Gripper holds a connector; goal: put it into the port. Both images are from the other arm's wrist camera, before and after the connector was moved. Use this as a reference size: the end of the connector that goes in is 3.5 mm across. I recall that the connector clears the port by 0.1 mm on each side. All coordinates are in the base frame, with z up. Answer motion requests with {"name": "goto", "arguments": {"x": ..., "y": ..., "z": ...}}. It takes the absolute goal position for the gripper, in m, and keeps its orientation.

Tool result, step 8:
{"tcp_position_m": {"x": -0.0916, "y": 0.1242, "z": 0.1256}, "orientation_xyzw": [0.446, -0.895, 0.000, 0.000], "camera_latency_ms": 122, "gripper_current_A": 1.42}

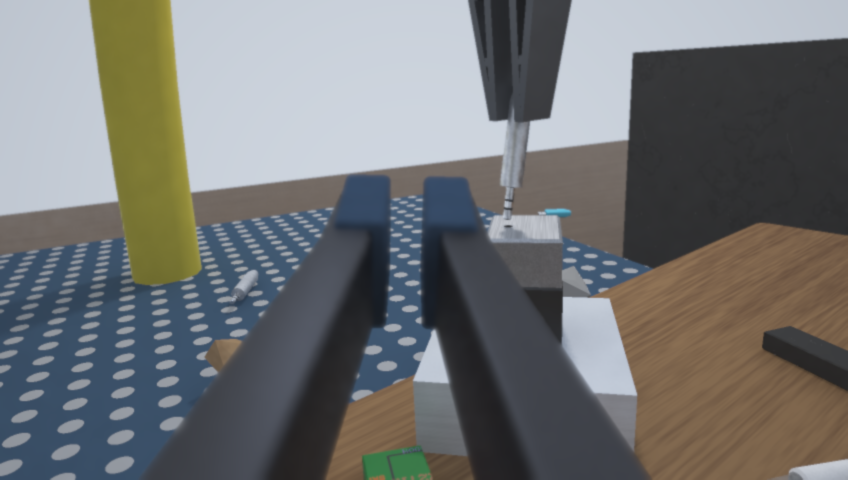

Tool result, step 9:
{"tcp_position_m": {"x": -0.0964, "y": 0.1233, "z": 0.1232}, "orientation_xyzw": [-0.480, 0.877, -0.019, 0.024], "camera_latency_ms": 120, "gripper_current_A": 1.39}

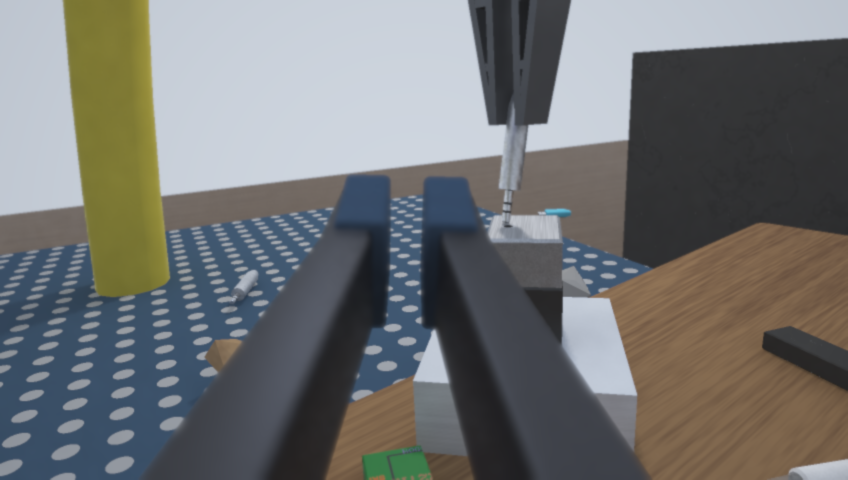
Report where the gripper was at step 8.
{"x": -0.0916, "y": 0.1242, "z": 0.1256}
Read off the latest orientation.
[-0.480, 0.877, -0.019, 0.024]
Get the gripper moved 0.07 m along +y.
{"name": "goto", "arguments": {"x": -0.0964, "y": 0.1933, "z": 0.1232}}
